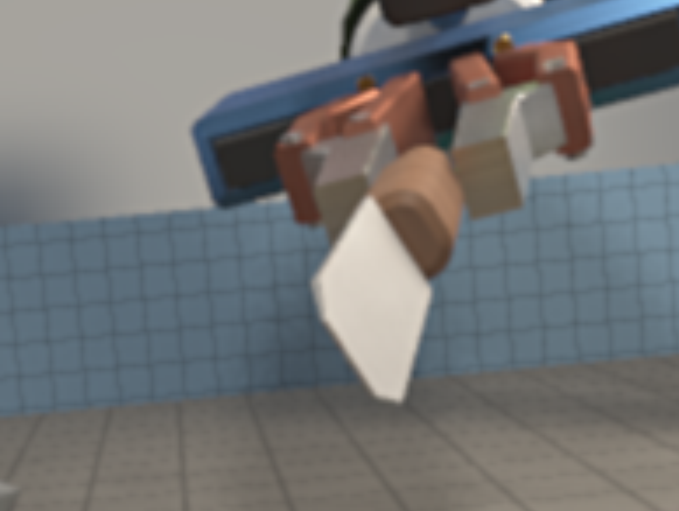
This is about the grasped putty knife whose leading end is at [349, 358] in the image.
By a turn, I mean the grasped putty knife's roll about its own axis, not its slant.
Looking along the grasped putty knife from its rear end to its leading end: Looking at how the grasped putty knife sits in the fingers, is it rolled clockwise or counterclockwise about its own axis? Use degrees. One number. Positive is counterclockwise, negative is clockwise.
-17
